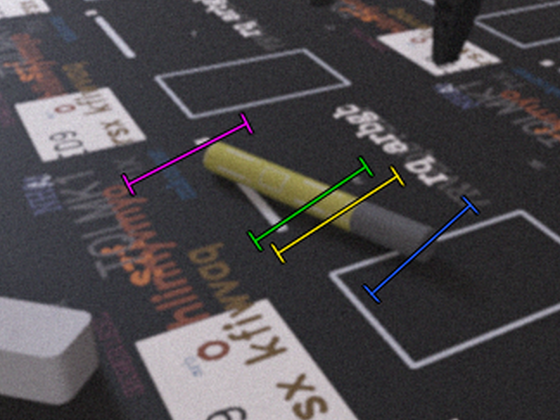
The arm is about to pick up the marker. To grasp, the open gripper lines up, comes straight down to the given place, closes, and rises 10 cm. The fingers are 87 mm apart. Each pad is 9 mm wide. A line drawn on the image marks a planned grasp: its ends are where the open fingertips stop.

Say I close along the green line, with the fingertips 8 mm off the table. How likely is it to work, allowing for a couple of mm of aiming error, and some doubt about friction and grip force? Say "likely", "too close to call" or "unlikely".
likely
